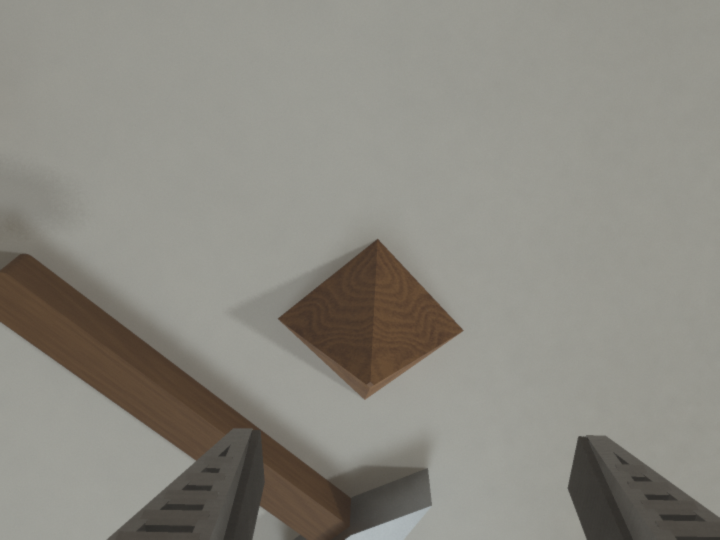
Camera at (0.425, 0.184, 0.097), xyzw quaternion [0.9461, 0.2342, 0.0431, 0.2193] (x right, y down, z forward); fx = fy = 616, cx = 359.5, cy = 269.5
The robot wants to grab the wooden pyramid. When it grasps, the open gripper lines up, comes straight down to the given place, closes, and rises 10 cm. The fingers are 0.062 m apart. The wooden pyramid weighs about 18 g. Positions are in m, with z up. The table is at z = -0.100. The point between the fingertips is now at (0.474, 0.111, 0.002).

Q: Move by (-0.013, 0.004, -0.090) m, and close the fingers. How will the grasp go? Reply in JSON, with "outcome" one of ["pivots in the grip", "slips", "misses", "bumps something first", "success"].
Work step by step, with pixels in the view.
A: Open fingertips: (277, 238) and (467, 240)
Their height above the table: 0.011 m
Way in: clear.
Between the pads: nothing. They close 0.008 m to the side of it.
Answer: {"outcome": "misses"}
